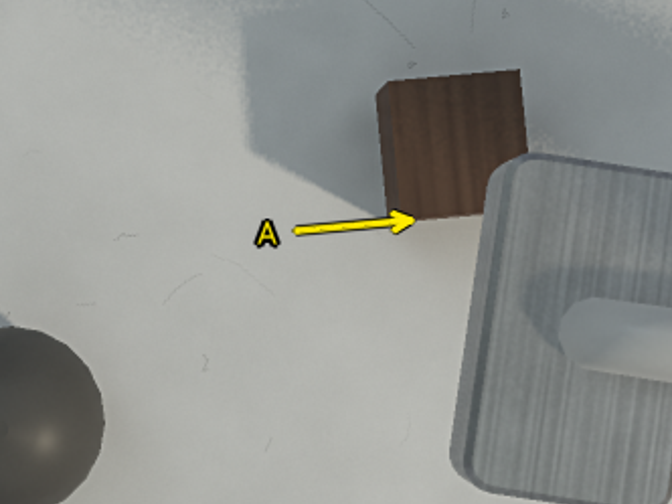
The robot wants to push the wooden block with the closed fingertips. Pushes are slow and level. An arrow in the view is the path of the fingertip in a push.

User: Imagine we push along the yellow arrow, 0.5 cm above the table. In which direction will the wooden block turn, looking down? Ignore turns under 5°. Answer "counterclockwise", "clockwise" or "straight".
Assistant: counterclockwise
